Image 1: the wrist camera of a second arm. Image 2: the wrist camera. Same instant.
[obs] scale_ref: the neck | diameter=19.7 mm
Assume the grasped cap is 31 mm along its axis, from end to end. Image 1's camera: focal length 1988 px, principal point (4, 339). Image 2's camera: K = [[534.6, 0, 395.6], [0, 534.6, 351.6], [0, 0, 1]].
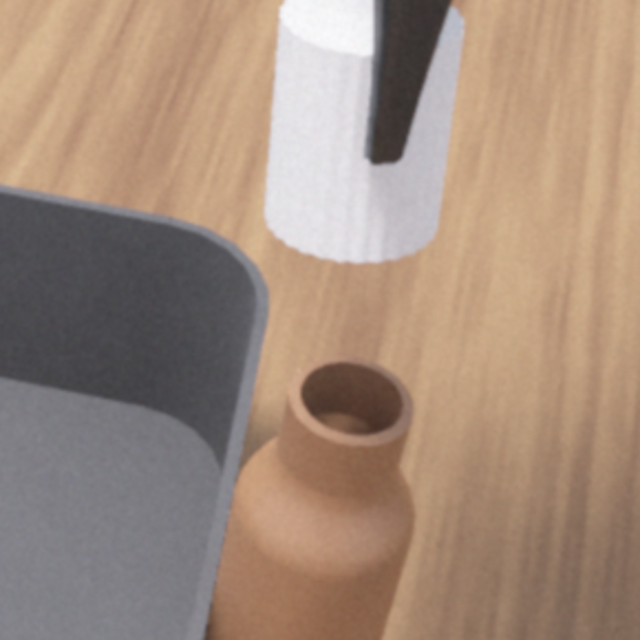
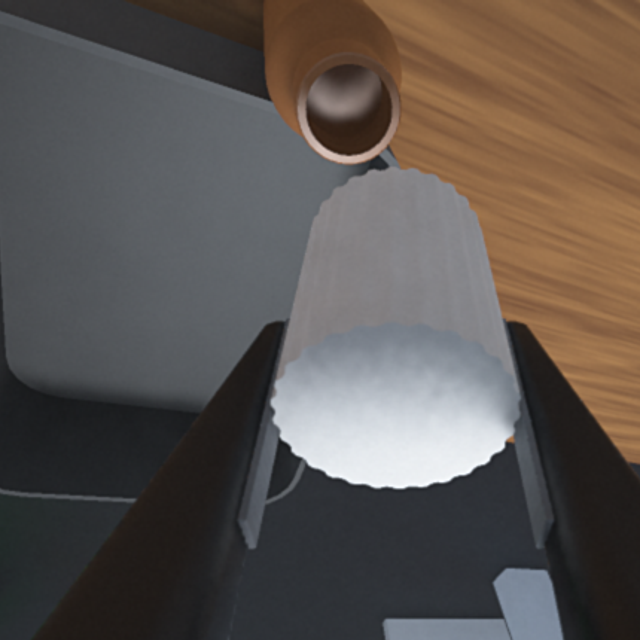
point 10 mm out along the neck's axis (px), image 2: (357, 130)
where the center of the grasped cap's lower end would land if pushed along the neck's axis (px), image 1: (307, 407)
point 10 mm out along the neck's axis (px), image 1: (363, 352)
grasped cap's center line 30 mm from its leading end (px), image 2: (396, 410)
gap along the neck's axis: 38.4 mm
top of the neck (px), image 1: (351, 398)
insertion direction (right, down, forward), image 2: [-0.19, -0.64, 0.75]
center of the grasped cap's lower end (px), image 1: (350, 218)
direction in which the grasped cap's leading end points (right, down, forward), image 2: [0.00, -0.67, 0.74]
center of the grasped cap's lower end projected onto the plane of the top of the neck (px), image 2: (358, 152)
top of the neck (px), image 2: (349, 112)
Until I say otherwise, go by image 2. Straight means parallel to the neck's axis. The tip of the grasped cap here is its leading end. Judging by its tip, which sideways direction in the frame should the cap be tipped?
Left
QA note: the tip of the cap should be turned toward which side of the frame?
Left
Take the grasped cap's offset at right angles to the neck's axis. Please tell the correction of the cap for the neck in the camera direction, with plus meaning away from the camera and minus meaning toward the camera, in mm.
-7.5 mm
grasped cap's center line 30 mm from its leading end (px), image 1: (371, 23)
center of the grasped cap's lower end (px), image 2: (396, 250)
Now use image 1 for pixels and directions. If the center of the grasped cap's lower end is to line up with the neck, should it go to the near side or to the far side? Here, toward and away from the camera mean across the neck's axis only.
far side
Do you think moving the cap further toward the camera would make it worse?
Yes
